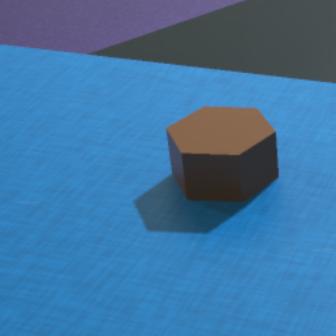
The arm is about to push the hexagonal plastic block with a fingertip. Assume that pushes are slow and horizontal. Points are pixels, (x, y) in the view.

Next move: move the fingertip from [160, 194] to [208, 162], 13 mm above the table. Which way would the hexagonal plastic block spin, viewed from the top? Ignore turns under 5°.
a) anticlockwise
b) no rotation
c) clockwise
b
